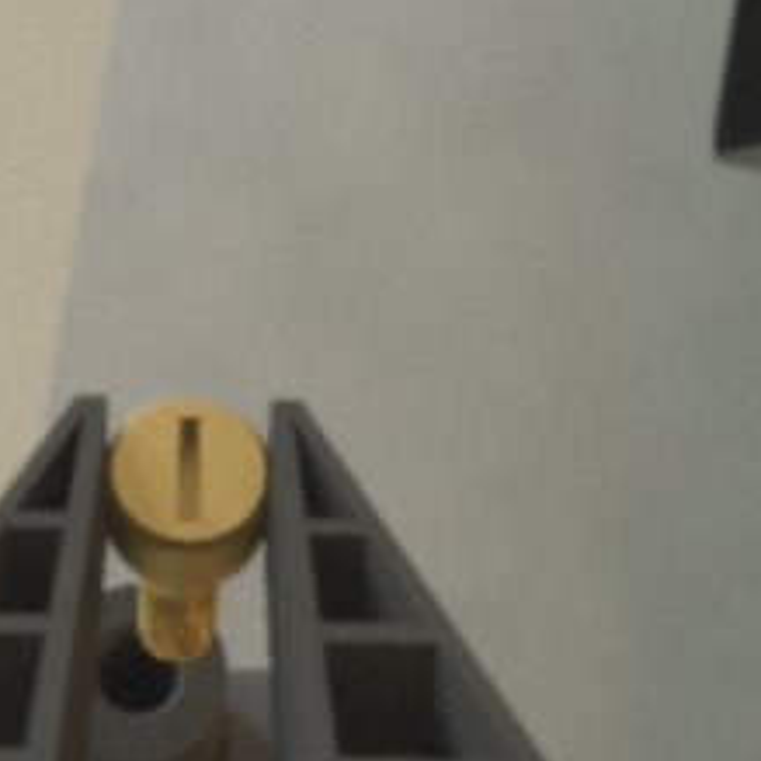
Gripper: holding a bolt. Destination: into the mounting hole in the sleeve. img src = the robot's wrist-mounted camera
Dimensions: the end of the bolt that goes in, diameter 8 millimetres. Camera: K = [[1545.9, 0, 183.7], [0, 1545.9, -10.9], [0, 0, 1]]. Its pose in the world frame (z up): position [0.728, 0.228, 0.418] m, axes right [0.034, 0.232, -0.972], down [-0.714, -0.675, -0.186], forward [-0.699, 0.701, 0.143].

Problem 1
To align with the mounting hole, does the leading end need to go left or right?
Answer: Left
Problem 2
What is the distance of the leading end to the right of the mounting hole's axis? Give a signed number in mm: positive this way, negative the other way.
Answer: +4
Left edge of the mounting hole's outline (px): (98, 670)
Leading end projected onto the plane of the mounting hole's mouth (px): (176, 669)
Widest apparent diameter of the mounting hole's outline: 81 px
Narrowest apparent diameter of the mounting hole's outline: 79 px
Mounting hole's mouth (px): (138, 670)
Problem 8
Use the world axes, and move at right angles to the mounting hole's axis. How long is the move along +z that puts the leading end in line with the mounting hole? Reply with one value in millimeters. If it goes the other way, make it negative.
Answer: +4
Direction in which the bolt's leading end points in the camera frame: [-0.04, 0.74, 0.67]
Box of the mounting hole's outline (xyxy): [98, 631, 177, 710]
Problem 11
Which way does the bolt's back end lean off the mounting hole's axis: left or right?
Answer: Right
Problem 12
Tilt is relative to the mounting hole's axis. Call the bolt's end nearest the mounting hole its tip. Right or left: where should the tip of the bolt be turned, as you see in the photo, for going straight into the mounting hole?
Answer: right
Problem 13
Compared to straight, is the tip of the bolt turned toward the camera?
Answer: Yes
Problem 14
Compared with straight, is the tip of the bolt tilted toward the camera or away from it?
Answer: The tip is tilted 1.7° toward the camera.
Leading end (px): (176, 625)
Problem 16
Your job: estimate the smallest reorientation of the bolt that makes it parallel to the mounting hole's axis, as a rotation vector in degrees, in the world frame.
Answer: [0, -1, -2]
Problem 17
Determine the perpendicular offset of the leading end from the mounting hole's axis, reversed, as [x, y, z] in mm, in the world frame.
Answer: [-0.1, -1.0, 3.9]
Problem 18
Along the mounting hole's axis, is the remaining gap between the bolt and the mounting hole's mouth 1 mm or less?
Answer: No
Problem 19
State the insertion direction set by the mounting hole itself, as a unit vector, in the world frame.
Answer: [-1.00, 0.00, -0.02]
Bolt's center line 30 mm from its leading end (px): (188, 469)
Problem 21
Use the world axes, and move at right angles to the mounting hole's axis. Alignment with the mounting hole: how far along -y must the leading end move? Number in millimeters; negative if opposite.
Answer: +1
